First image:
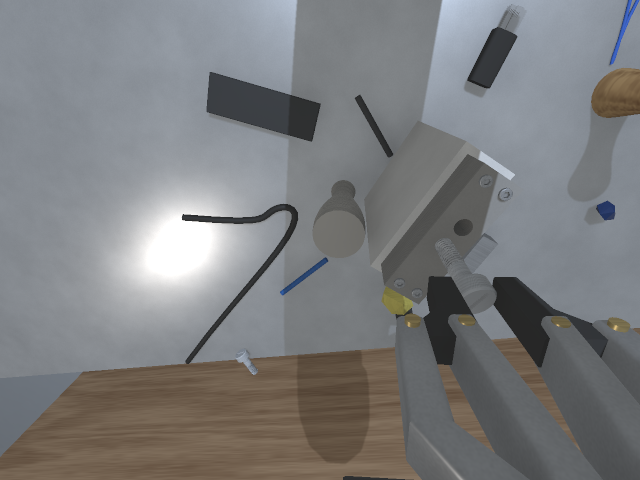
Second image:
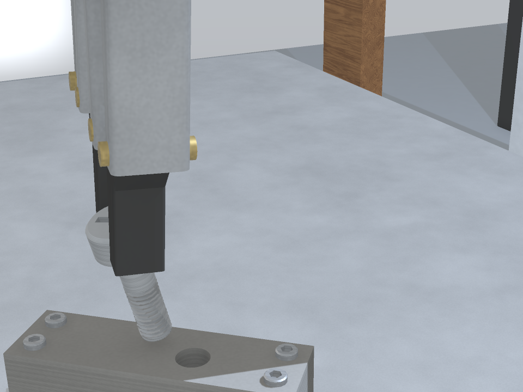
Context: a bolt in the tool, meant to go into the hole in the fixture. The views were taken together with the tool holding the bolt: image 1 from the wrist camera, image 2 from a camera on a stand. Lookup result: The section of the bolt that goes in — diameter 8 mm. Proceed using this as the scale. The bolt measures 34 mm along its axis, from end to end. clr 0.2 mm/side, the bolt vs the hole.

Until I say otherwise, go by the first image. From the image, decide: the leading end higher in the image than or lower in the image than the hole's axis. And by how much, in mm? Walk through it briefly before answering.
Leading end at [442, 244], hole at [463, 227]
Gap along the axis ≈ 3.3 mm
Pushed straight in, it lands at [441, 241]
Its miss has a component of 14.2 px down in the image
Scale that way ≈ 2.02 px/mm
Offset = 14.2 / 2.02 = 7.0 mm
=> 7.0 mm lower

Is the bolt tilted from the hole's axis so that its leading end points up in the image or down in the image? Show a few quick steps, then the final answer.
Leading end at [442, 244]
30 mm back along its center line: [472, 294]
If it were straight, that would be at [464, 280]
The difference has a component of 15.2 px down in the image
At about 2.32 px/mm, that's 15.2 / 2.32 = 6.6 mm
Its back end leans asin(6.6 / 30) = 13° that way, so its leading end points up in the image
=> Up

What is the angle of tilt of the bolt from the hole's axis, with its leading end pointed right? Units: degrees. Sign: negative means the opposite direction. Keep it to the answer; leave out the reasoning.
-9
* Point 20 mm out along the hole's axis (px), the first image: [479, 247]
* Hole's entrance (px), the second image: [192, 357]
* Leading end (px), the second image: [156, 330]
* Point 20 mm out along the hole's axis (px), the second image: [189, 282]
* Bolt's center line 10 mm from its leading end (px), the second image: [145, 300]
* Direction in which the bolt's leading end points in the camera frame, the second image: [0.18, 0.81, 0.55]
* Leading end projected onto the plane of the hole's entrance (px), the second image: [157, 342]

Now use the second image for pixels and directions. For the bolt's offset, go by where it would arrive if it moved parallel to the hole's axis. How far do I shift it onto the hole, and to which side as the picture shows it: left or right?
8.2 mm to the right

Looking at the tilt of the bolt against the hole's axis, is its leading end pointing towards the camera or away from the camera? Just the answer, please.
Away

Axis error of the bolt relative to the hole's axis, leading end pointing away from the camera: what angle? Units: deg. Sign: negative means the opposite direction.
10
